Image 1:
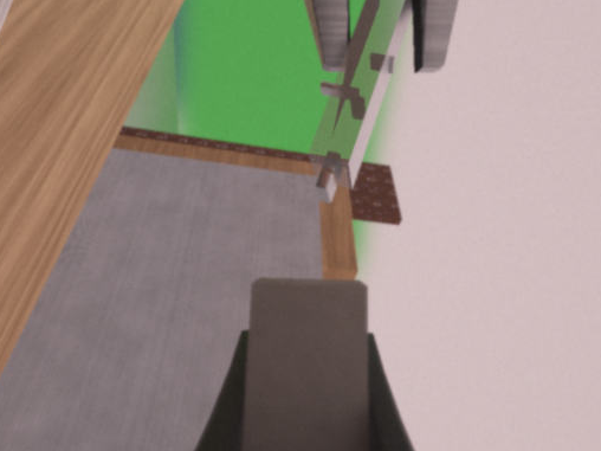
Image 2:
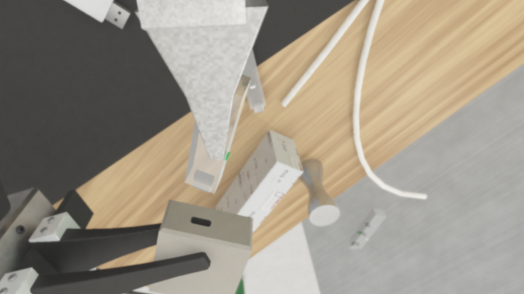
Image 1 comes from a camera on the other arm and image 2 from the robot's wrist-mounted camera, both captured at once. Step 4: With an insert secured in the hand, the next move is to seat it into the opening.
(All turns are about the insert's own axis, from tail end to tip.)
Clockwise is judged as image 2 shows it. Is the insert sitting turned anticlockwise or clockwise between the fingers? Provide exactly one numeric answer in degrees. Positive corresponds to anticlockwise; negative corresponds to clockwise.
-13.9
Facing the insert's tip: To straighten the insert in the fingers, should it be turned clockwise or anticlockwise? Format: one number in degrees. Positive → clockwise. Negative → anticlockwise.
13.9
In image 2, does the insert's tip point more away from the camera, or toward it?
Away
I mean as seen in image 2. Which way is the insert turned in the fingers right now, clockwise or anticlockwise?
Clockwise
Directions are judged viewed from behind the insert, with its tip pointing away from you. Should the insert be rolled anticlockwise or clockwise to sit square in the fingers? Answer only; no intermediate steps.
Anticlockwise
